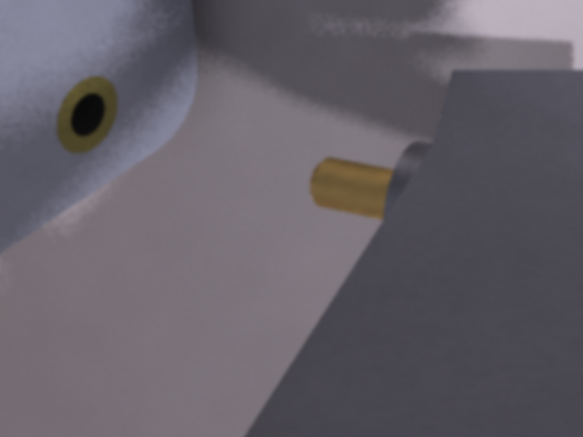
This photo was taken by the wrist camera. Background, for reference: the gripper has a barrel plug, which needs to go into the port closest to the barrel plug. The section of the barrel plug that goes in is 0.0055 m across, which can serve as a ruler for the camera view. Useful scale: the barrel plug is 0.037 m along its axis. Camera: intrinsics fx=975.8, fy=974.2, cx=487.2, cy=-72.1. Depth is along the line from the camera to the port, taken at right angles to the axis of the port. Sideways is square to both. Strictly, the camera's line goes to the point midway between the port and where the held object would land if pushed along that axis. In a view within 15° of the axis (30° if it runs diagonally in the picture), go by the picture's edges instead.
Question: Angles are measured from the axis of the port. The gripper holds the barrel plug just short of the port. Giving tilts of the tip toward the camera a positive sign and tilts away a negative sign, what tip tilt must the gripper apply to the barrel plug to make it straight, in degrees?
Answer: -3°
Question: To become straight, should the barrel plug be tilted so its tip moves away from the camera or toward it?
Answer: It should be tilted so its tip moves away from the camera.
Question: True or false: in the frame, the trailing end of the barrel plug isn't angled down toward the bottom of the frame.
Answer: True
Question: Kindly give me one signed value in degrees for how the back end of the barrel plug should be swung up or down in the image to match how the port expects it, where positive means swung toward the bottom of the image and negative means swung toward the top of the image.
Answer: +4°
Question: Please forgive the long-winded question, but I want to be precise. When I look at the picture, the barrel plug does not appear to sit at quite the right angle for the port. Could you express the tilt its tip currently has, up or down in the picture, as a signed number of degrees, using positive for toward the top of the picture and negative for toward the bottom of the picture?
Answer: -4°
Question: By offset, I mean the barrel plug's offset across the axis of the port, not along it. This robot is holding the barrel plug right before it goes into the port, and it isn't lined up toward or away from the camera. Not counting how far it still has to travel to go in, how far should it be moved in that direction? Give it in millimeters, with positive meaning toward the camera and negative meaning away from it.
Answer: -1.8 mm
